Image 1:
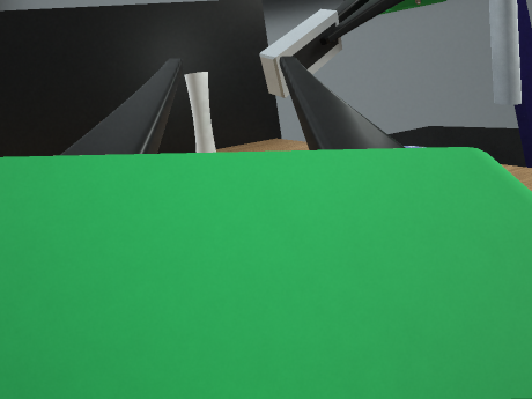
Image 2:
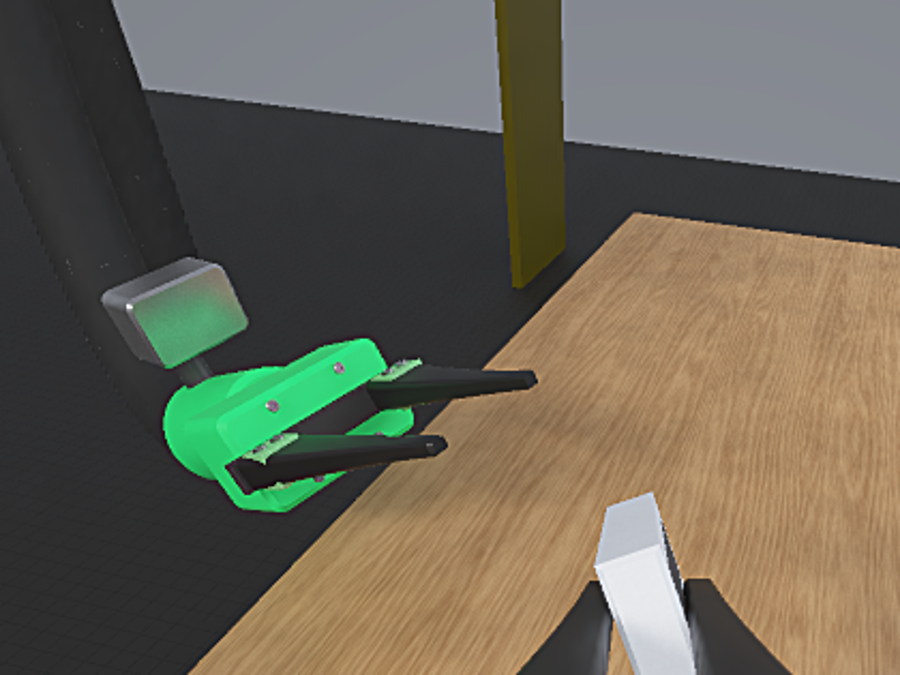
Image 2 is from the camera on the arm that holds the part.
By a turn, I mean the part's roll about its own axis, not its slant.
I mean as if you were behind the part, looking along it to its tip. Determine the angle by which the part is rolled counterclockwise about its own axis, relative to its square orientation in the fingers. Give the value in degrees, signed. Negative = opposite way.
+18
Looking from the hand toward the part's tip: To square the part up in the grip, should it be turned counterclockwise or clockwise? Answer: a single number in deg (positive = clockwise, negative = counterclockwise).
+18
